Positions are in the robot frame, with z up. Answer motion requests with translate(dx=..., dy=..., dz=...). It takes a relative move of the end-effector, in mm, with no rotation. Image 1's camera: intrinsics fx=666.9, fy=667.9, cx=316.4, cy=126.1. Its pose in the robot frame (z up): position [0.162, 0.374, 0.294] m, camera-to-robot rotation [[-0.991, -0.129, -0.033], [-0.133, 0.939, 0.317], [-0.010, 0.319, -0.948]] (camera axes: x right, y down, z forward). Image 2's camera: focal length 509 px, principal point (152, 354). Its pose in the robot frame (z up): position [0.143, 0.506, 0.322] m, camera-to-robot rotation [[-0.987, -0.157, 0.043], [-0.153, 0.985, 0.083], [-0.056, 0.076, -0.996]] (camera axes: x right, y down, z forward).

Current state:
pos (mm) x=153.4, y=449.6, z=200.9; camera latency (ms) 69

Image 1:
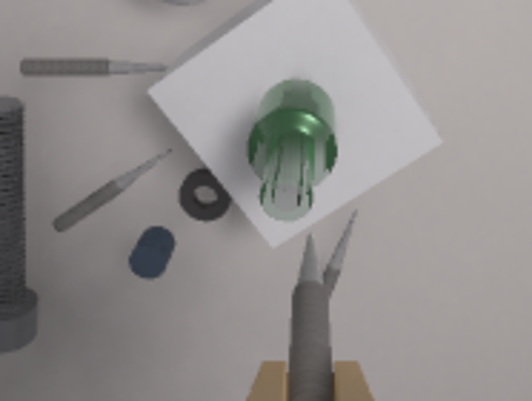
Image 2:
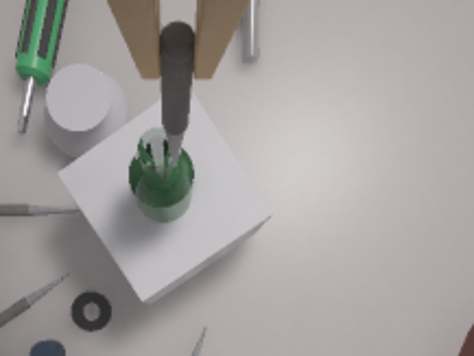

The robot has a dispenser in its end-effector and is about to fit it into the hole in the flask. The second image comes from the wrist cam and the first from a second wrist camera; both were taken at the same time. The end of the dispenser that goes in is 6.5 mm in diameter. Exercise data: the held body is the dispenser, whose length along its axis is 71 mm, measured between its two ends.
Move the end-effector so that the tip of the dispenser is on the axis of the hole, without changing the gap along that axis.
translate(dx=7.3, dy=-7.0, dz=0.0)
